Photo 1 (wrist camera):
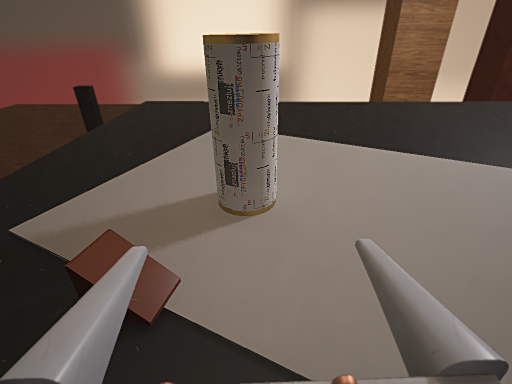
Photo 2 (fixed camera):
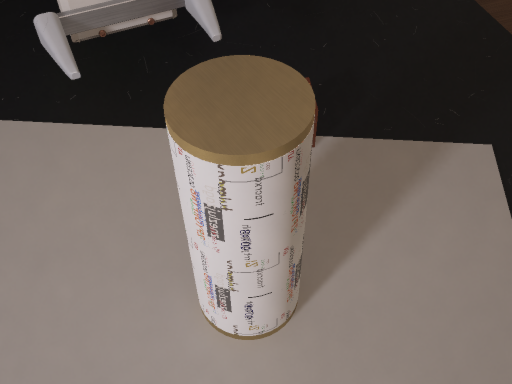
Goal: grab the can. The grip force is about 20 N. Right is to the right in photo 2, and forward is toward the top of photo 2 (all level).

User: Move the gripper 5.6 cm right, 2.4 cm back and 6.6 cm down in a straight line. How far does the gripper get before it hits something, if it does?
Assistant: About 4.0 cm
